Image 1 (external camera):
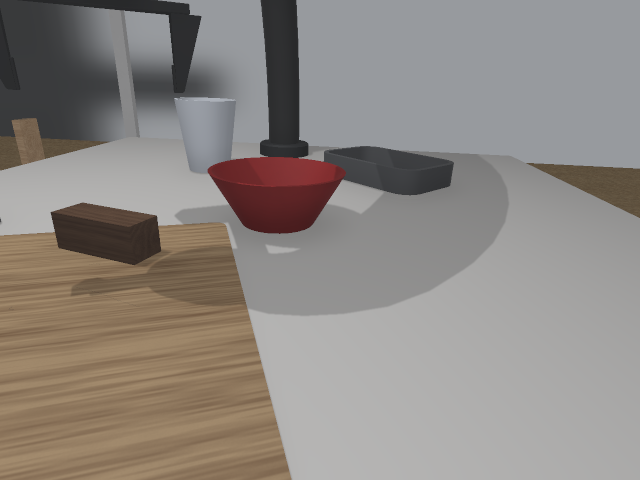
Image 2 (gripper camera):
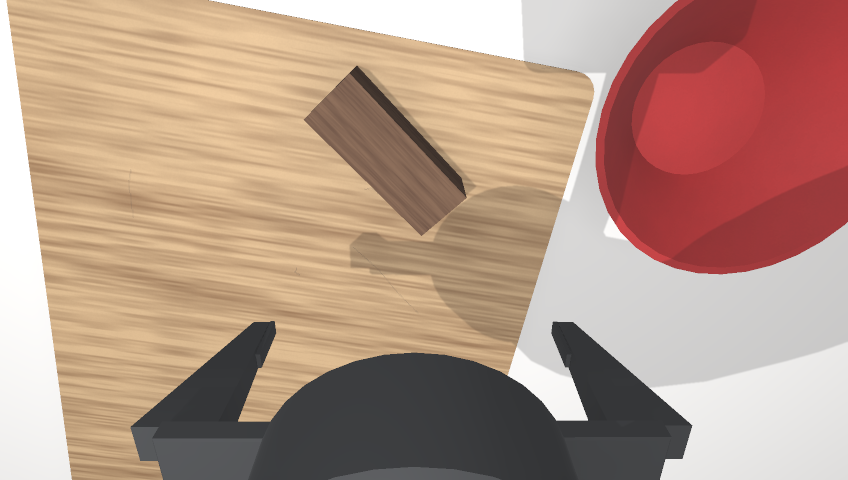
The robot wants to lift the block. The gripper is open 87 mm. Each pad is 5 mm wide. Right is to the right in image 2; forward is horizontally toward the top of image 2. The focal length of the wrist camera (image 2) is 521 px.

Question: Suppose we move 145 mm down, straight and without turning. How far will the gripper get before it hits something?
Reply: About 121 mm
